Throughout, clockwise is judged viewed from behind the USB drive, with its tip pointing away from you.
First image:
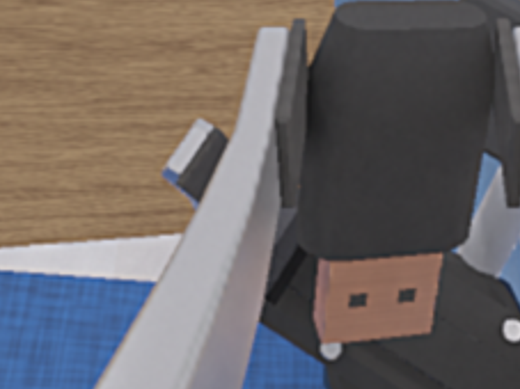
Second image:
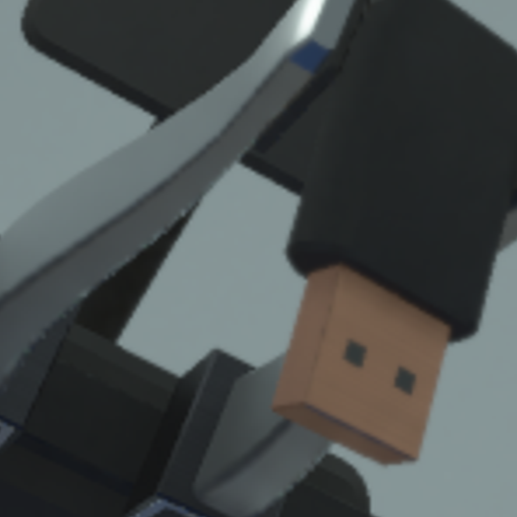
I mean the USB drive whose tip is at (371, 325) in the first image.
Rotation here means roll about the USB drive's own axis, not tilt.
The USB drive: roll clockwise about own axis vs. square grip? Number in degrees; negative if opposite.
-16
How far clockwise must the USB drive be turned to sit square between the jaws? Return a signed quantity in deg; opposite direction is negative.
16
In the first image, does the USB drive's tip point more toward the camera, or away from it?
away
